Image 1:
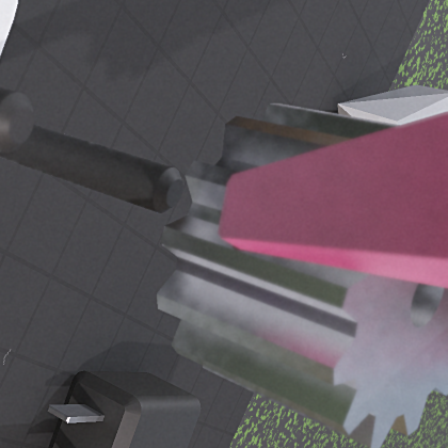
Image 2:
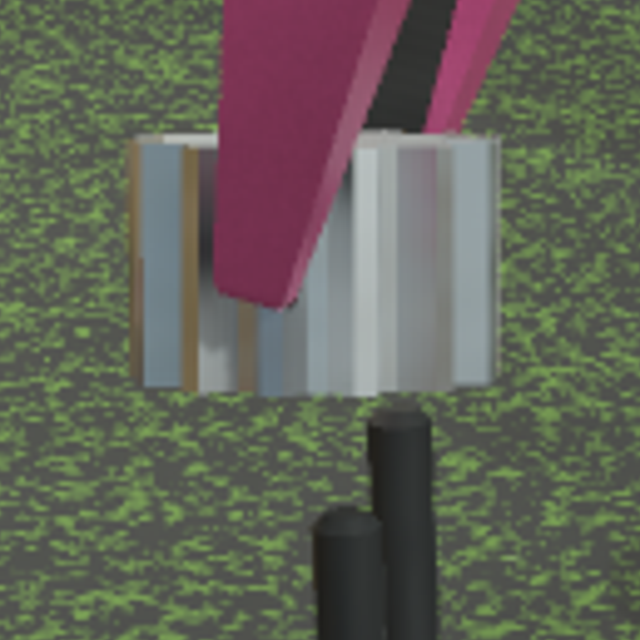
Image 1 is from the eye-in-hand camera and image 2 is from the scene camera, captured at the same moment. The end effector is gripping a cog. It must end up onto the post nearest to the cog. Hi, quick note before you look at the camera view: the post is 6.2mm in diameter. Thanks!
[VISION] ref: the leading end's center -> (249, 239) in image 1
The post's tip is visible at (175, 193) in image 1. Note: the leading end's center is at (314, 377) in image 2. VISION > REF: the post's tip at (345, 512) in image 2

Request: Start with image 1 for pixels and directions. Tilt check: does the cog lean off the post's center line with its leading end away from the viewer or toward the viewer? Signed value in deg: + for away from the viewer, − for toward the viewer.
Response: +9
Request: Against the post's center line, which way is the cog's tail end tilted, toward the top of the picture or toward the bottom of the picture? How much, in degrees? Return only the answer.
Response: up, 1°
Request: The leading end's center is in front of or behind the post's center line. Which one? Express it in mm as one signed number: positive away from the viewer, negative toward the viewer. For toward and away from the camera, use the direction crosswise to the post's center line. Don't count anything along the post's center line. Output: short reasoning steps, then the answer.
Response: Image 1: leading end at (249, 239), post at (175, 193)
Image 2: leading end at (314, 377), post at (345, 512)
Let g be the gap along the axis, d the offset away from image 1's camera, and s the offset downward in image 1
s ≈ 2.5 mm
In image 1 it looks 9.8 mm out along the axis: 0.88 g + 0.47 d - 0.01 s = 9.8
In image 2 it looks 11.9 mm out along the axis: 0.96 g - 0.28 d + 0.04 s = 11.9
Solving: g = 11.9 mm, d = -1.4 mm
Answer: -1.4
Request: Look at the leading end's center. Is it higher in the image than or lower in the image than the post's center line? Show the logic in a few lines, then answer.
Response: Leading end at (249, 239), post at (175, 193)
Gap along the axis ≈ 11.9 mm
Pushed straight on, it lands at (163, 209)
Its miss has a component of 19.4 px toward the bottom of the picture
Scale that way ≈ 7.8 px/mm
Offset = 19.4 / 7.8 = 2.5 mm
Answer: lower
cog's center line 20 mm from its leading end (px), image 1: (418, 294)
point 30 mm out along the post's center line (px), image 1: (419, 273)
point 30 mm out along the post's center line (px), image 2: (332, 178)
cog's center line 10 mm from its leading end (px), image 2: (313, 263)
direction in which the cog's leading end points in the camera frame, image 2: [0.00, 0.99, 0.10]
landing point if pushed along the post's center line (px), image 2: (319, 507)
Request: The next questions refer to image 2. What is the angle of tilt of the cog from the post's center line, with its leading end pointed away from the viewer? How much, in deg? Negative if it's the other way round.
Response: -9
